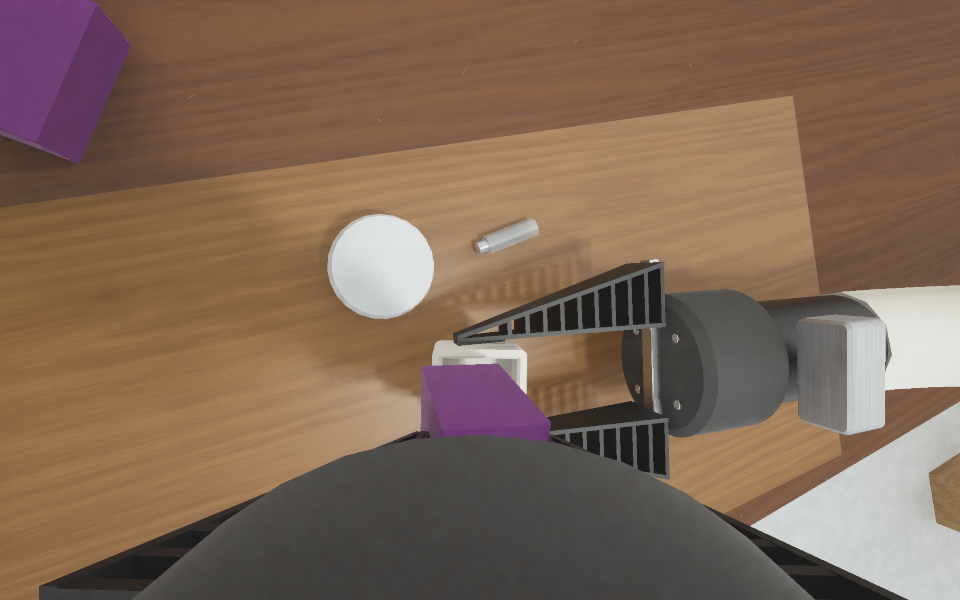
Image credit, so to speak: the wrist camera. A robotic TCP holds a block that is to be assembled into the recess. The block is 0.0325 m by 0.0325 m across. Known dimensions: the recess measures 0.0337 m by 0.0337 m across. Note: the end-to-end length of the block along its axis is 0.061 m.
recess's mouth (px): (479, 396)
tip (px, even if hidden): (459, 401)
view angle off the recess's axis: 15.4°
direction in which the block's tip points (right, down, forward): [-0.22, -0.15, 0.96]
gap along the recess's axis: 9.2 mm
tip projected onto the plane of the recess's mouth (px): (459, 395)
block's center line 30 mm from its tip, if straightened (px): (460, 424)
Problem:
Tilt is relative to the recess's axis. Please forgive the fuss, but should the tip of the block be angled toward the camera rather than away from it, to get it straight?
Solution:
No
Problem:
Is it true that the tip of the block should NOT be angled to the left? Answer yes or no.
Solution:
yes
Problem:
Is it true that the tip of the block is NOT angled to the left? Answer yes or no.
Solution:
no
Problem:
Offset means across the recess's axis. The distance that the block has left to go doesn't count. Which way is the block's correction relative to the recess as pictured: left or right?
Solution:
Right
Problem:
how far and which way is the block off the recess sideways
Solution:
8.7 mm left
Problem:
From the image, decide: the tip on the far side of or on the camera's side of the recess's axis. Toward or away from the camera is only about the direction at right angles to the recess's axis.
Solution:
camera's side
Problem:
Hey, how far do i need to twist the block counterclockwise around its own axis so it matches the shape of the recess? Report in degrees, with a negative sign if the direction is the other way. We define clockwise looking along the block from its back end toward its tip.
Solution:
0.0
